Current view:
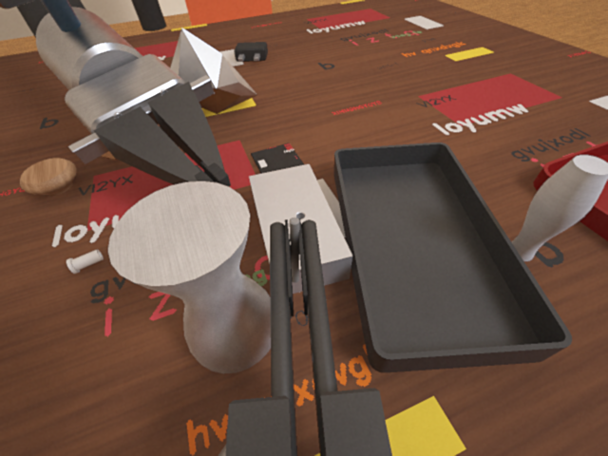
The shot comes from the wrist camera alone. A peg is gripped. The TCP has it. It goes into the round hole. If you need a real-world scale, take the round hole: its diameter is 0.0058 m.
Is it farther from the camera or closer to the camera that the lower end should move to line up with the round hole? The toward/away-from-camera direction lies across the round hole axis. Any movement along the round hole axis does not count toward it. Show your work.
Lower end at [295, 279], round hole at [300, 215]
Gap along the axis ≈ 1.2 mm
Pushed straight in, it lands at [295, 281]
Its miss has a component of 64.3 px closer to the camera
Scale that way ≈ 1.35 px/mm
Offset = 64.3 / 1.35 = 47.6 mm
Answer: farther
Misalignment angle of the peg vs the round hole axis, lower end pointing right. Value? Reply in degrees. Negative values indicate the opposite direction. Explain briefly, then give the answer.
Lower end at [295, 279]
30 mm back along its center line: [294, 244]
If it were straight, that would be at [290, 245]
The difference has a component of 3.8 px right
At about 2.2 px/mm, that's 3.8 / 2.2 = 1.7 mm
Its top leans asin(1.7 / 30) = 3° that way, so its lower end points left
Answer: -3
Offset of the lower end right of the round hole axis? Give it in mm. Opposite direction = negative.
-6.5
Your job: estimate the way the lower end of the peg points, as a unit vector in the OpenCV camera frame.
[-0.01, 0.67, 0.75]
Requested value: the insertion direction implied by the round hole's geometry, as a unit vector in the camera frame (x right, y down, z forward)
[0.04, 0.66, 0.75]
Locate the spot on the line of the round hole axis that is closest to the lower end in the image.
[300, 214]
